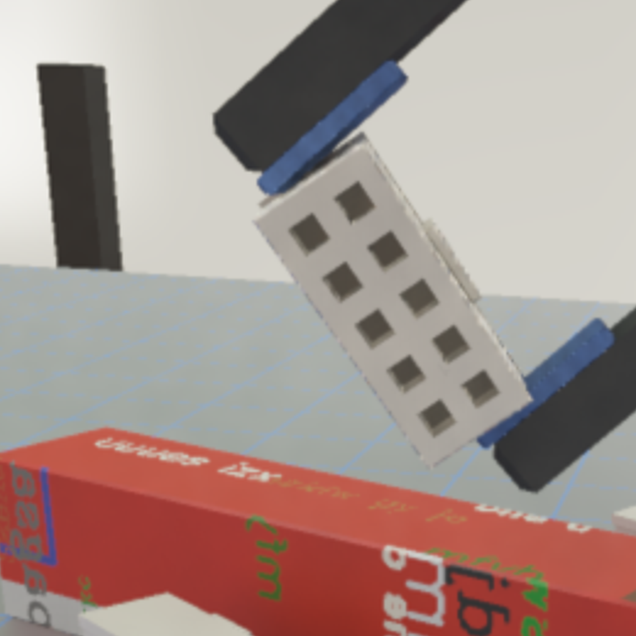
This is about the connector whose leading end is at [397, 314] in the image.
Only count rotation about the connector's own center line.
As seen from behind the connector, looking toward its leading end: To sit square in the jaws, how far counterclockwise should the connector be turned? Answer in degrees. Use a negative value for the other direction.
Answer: -6.7
